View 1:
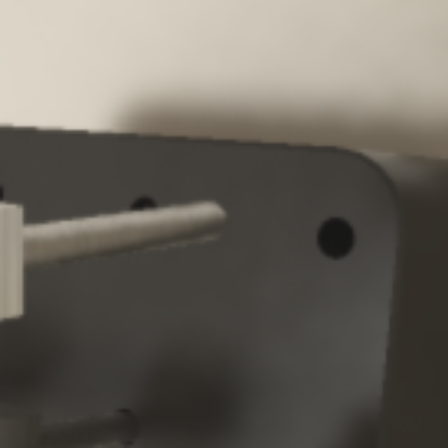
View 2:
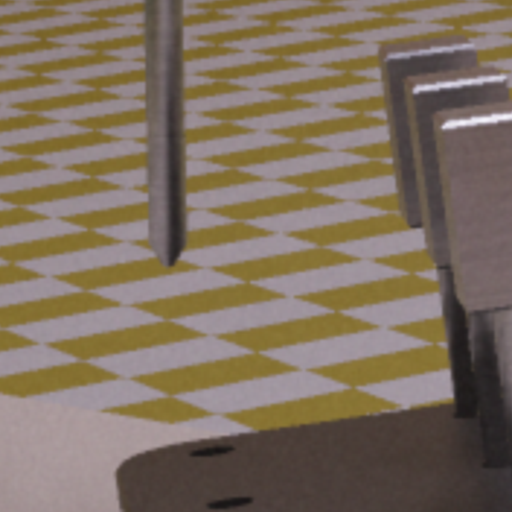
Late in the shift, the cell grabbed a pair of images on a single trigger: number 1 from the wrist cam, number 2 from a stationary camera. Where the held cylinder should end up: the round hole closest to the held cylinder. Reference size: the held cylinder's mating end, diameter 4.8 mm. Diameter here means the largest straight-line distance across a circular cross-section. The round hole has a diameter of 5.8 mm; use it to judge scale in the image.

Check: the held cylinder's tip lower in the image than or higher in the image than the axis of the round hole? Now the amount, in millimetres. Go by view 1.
Higher, 2.2 mm
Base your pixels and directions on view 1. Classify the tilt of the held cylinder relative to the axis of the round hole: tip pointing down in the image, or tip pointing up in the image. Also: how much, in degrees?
Up, 7°
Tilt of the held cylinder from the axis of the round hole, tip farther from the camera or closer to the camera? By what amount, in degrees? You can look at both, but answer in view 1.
Closer, 4°
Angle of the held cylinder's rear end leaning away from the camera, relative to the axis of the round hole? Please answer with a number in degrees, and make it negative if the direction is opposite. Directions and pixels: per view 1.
4
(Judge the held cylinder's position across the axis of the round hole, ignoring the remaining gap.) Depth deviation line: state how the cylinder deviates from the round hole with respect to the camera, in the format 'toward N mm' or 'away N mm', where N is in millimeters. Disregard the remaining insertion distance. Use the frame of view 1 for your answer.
away 1.4 mm
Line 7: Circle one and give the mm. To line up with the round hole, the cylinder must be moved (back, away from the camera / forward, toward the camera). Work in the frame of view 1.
Forward, toward the camera, 1.4 mm
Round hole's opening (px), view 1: [335, 238]
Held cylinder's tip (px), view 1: [224, 218]
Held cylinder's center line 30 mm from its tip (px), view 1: [48, 244]
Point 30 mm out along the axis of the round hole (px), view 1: [205, 236]
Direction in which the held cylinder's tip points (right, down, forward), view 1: [0.75, -0.10, 0.66]
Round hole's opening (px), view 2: [212, 451]
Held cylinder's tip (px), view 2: [168, 265]
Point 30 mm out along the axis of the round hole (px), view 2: [177, 215]
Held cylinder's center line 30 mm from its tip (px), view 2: [163, 24]
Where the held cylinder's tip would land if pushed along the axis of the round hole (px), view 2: [196, 456]
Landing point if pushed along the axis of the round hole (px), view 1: [327, 221]
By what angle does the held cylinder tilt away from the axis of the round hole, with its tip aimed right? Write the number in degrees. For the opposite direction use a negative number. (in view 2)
-7
